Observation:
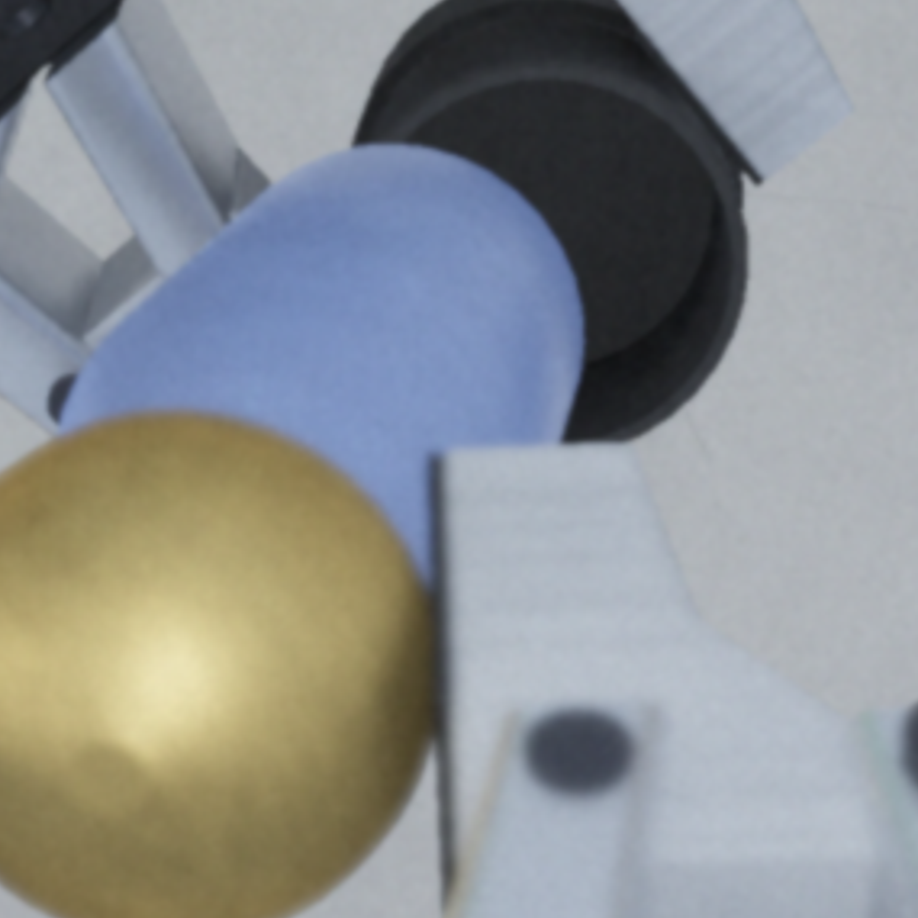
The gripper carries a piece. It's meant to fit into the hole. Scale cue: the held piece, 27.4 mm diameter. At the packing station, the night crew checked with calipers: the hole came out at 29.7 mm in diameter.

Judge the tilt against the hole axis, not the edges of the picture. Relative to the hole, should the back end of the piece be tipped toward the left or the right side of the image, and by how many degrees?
Toward the right side, 5.3 degrees

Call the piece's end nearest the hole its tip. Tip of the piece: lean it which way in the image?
Left

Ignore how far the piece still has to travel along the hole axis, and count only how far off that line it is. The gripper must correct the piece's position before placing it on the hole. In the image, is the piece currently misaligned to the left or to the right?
To the left

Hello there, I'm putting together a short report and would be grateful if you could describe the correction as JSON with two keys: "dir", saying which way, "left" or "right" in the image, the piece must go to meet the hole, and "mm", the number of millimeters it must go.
{"dir": "right", "mm": 10.8}

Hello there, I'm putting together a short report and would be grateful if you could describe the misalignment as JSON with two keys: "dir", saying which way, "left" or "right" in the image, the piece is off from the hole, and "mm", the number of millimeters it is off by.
{"dir": "left", "mm": 10.8}
